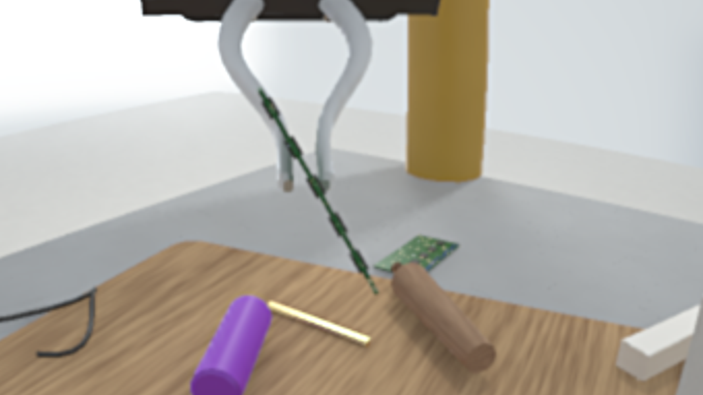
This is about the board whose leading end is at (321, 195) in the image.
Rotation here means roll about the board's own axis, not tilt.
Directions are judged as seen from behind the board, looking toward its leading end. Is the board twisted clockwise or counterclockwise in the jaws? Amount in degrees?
Clockwise, 29.3°
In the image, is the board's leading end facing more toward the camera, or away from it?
Toward
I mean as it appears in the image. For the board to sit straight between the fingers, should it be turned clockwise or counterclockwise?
Clockwise
